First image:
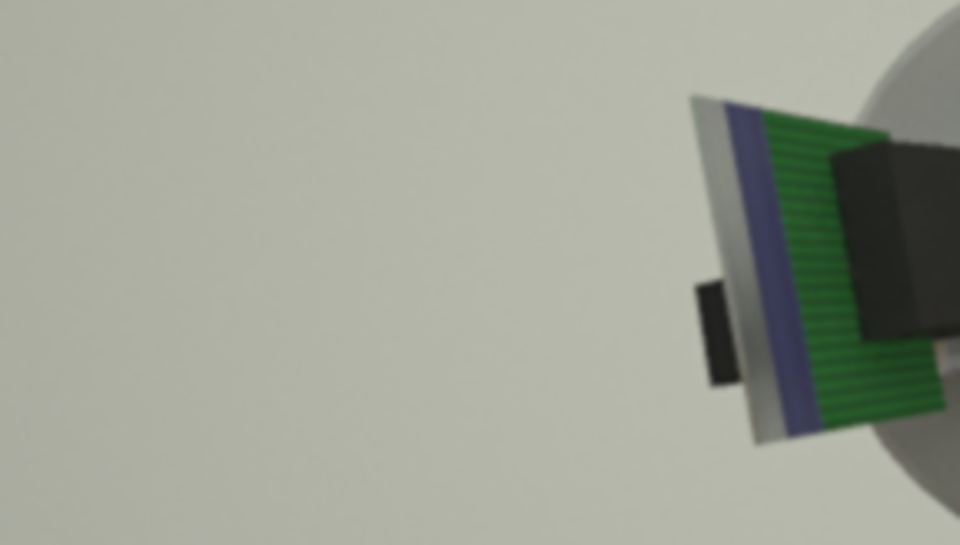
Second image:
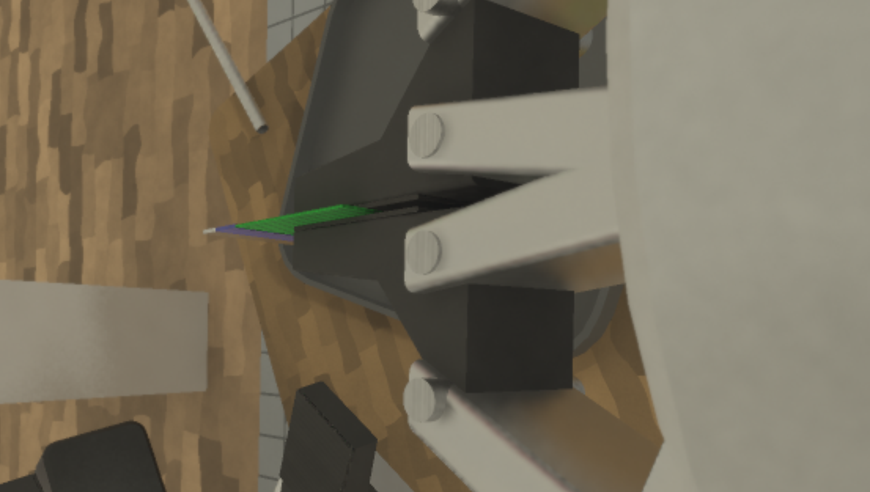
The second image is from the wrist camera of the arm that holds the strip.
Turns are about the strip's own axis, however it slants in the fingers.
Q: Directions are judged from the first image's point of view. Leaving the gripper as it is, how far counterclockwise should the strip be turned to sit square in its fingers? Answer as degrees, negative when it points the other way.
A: -2

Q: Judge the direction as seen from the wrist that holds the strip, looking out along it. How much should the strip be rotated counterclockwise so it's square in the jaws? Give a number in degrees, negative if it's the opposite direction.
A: 2
